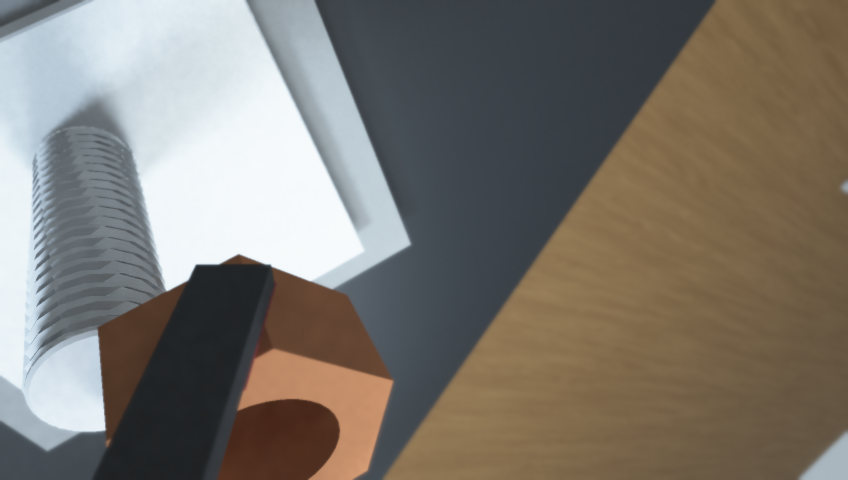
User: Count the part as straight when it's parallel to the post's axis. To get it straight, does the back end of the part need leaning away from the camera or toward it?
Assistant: Toward the camera

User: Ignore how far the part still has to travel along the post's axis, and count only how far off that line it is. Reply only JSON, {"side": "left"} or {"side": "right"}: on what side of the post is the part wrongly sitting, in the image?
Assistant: {"side": "right"}

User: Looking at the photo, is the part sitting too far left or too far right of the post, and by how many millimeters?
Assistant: Too far right, 19.0 mm

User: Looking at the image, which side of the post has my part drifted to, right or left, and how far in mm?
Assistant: Right, 19.0 mm

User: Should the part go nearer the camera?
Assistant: No
